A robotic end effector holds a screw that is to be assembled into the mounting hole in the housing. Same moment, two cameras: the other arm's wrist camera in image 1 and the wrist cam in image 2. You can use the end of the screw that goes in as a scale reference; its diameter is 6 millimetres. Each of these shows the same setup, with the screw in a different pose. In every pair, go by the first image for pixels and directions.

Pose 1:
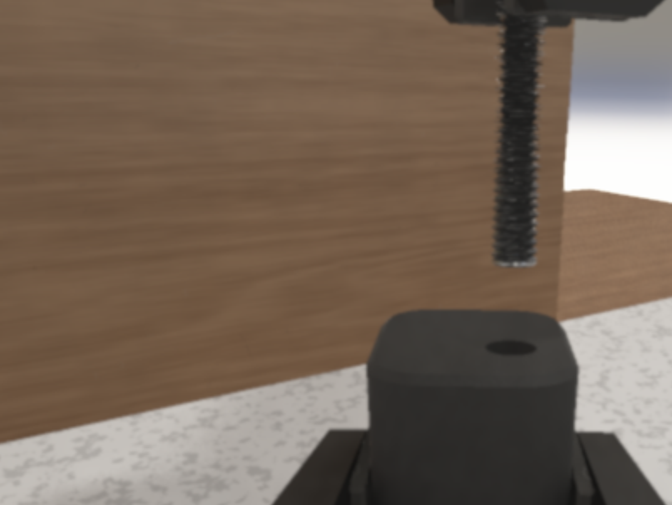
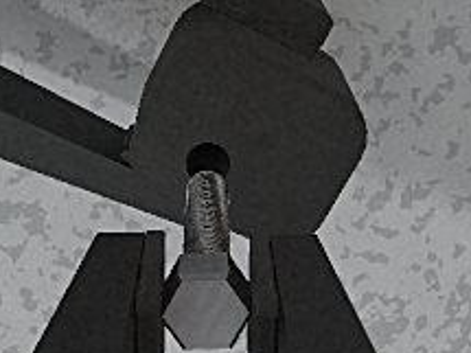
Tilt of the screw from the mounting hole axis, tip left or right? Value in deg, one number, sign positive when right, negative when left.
0
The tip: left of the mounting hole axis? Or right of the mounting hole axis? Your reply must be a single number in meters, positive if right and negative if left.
0.0000
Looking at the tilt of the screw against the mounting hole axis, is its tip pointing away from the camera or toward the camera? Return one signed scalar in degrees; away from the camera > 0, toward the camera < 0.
0
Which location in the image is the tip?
[513, 263]
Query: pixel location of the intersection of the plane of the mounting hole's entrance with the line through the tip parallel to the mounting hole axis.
[510, 347]

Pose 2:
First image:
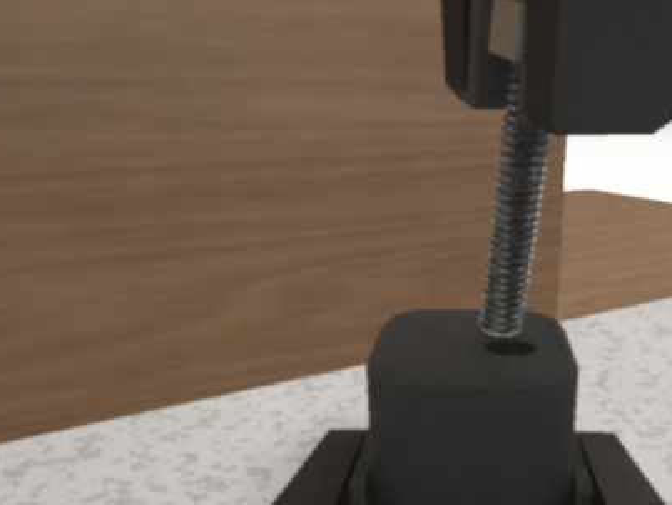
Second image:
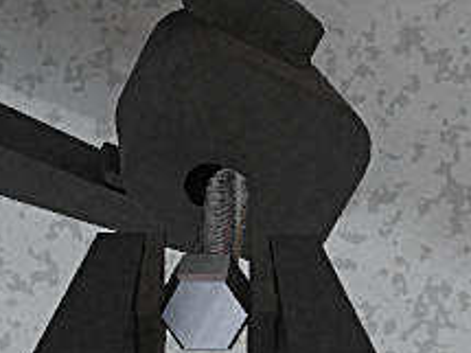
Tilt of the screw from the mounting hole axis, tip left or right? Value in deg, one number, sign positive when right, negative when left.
-6
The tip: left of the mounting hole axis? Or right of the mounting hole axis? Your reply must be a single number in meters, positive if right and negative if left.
-0.0016
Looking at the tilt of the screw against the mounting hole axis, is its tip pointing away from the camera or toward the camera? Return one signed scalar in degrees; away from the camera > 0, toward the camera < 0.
10
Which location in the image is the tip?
[499, 328]
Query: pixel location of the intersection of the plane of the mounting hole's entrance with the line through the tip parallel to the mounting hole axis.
[499, 342]

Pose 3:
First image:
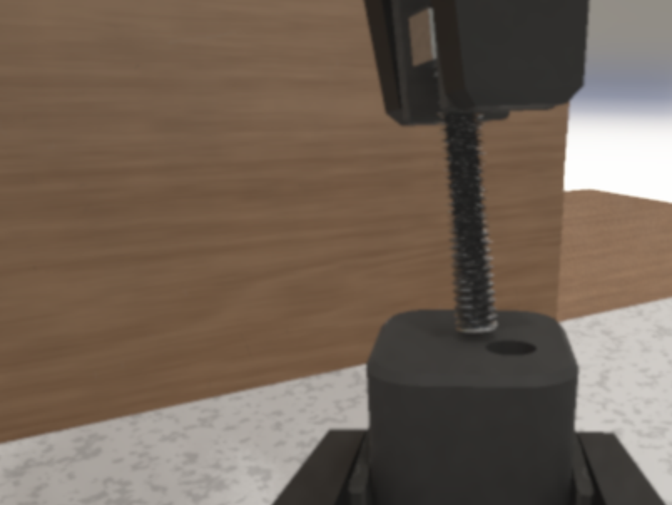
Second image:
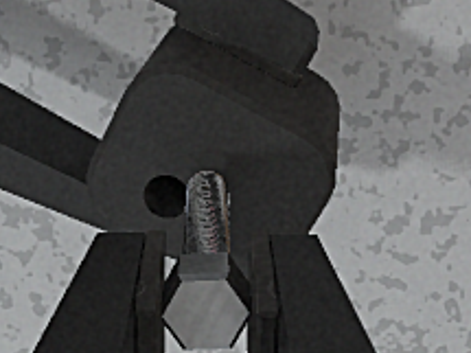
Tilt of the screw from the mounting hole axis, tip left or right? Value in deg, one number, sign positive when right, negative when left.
5
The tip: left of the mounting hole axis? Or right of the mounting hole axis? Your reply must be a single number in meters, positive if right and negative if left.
-0.0047
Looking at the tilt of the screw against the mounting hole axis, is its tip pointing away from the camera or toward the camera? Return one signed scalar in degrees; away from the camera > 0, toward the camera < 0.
-6
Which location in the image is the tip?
[476, 329]
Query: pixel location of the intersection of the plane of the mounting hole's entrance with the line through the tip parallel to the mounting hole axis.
[476, 337]

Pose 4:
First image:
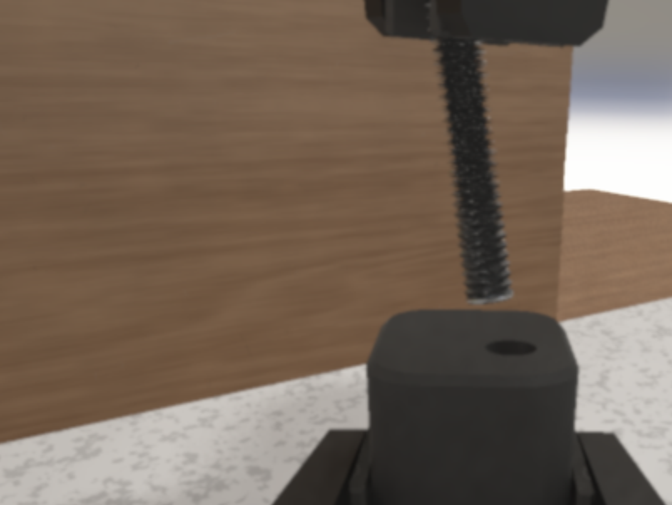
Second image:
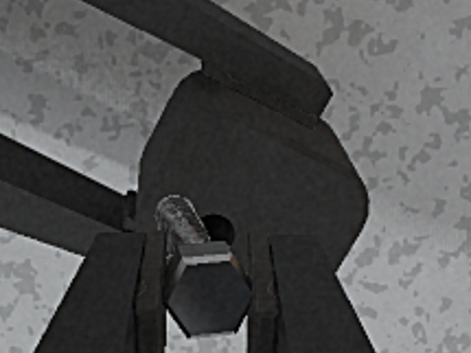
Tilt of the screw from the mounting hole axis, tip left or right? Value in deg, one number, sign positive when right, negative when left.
8
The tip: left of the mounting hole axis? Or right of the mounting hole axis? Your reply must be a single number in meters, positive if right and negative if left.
-0.0029
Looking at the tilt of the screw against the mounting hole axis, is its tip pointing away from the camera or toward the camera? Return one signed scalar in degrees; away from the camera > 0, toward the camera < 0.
-1
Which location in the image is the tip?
[489, 298]
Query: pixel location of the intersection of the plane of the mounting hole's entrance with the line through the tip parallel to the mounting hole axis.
[488, 367]
